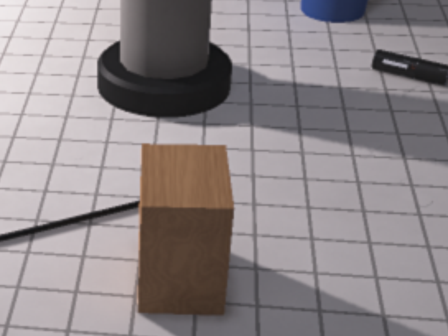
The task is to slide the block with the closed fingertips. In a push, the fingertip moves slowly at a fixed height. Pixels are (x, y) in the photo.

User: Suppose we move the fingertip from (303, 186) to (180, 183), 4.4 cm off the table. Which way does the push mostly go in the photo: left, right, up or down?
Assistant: left

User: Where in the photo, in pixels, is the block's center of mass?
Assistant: (182, 228)

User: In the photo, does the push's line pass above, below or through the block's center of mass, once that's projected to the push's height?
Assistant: Above it

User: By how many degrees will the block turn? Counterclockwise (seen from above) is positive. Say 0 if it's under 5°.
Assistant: 48
